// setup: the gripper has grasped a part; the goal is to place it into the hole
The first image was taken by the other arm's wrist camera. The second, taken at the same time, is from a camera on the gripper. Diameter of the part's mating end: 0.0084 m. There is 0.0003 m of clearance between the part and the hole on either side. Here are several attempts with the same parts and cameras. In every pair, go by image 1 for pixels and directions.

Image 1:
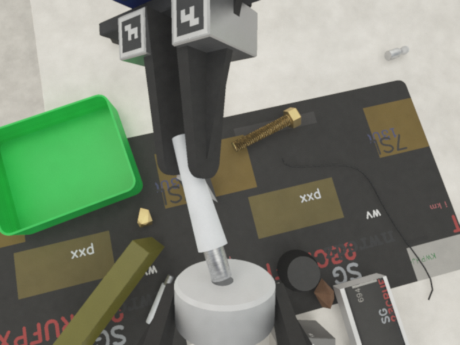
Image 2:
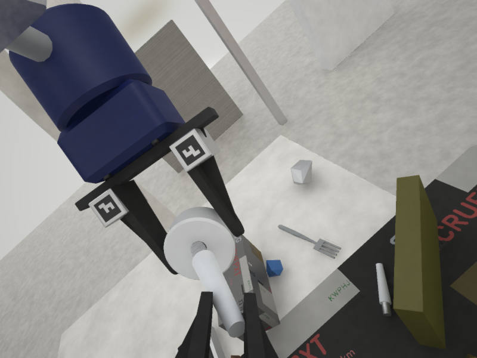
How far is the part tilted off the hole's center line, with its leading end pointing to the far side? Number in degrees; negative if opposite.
-13

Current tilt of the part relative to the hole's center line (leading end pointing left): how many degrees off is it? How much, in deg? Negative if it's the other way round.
-17

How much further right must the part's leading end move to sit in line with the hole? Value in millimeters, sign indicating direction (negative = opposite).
0

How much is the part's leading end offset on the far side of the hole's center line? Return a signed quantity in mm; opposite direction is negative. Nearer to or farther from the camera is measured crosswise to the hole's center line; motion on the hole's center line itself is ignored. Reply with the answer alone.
-1
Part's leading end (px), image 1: x=222, y=278
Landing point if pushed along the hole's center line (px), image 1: x=222, y=282
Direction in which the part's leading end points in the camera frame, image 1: [0.29, 0.95, -0.11]

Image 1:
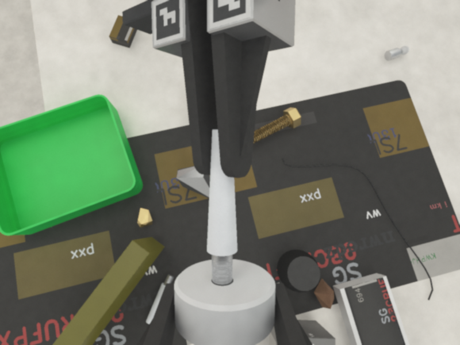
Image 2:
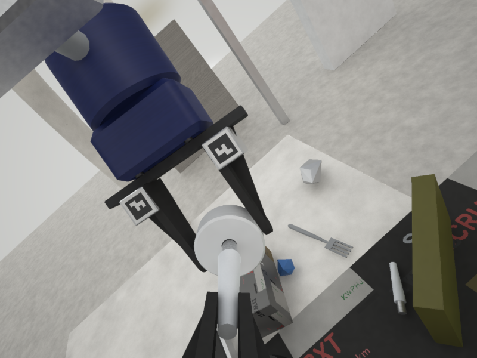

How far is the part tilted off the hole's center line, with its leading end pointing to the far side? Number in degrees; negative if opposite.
0

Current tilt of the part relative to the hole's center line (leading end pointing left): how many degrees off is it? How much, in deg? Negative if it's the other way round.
0

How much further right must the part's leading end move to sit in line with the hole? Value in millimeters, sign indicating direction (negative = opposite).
0

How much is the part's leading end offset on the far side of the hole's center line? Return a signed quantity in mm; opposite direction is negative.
0
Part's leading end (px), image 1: x=222, y=279
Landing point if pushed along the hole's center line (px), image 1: x=222, y=280
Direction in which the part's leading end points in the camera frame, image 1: [0.00, 0.99, 0.11]

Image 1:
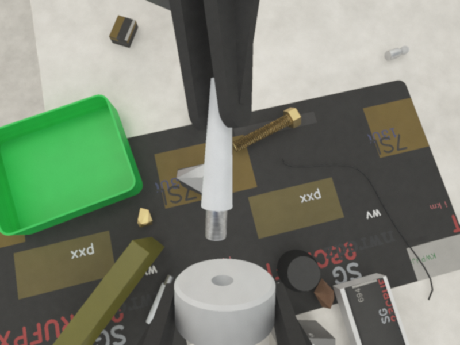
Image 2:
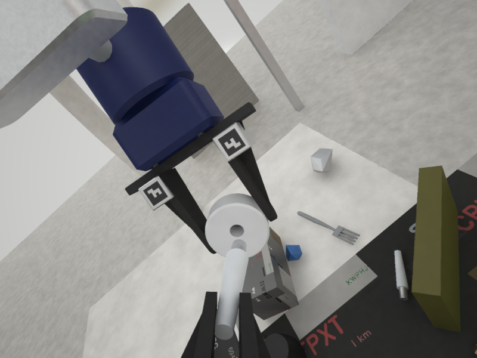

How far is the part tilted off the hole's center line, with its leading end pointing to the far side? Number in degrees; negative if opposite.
4

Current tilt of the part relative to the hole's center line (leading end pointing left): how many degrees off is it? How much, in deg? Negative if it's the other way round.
2

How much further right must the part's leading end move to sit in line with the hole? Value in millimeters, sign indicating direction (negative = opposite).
3

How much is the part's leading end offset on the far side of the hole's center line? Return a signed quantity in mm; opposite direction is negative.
0
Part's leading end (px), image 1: x=215, y=236
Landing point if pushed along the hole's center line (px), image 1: x=215, y=280
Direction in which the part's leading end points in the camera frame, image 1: [-0.04, 0.98, 0.18]

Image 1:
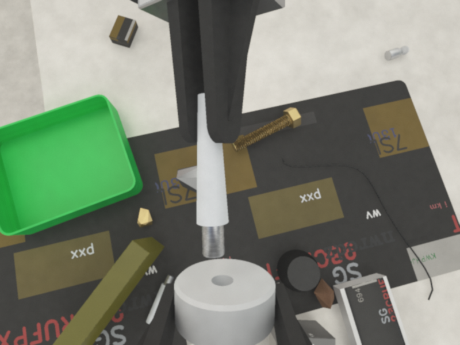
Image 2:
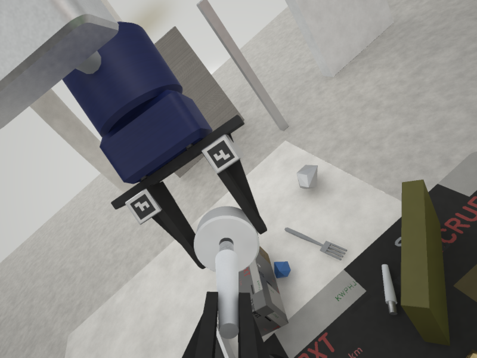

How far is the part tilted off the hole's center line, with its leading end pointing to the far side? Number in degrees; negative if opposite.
-2

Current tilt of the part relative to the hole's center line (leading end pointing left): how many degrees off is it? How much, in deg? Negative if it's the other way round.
-2

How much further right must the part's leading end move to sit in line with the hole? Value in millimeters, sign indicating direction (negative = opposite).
3

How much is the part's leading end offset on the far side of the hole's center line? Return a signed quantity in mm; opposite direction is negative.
-4
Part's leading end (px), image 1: x=213, y=254
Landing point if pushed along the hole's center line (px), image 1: x=213, y=285
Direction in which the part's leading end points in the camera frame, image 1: [0.03, 1.00, 0.09]

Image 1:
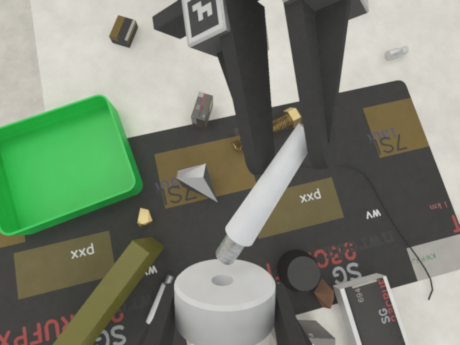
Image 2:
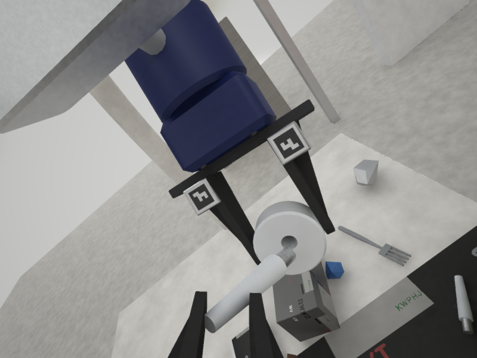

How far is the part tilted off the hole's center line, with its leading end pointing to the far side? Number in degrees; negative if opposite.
18

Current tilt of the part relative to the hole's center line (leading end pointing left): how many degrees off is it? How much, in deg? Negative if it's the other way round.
27

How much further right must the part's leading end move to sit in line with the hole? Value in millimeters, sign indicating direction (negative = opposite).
-1

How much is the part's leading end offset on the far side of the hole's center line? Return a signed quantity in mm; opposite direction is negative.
1
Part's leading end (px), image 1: x=224, y=257
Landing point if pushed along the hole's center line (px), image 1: x=224, y=278
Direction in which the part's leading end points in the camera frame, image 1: [-0.46, 0.81, 0.37]

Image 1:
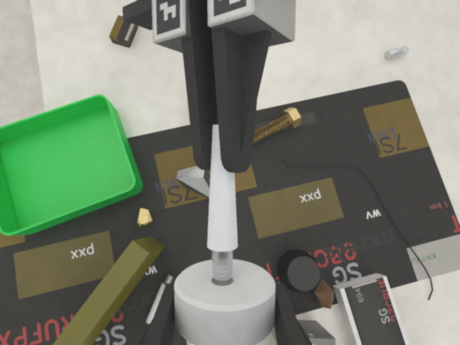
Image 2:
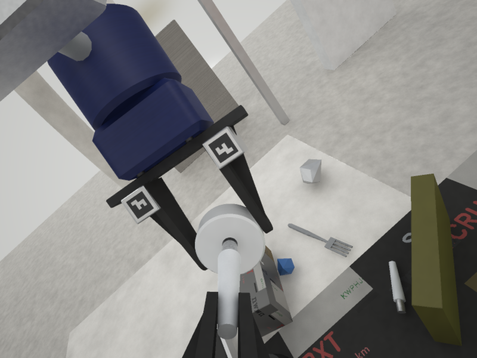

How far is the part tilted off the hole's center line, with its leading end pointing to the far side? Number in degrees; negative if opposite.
0

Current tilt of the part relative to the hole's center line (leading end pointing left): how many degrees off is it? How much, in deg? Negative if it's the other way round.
0

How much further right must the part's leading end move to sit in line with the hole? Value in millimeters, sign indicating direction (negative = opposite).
0

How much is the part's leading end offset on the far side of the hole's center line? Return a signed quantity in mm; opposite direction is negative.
0
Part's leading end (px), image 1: x=222, y=275
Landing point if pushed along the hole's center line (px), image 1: x=222, y=280
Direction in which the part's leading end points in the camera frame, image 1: [0.00, 0.99, 0.11]
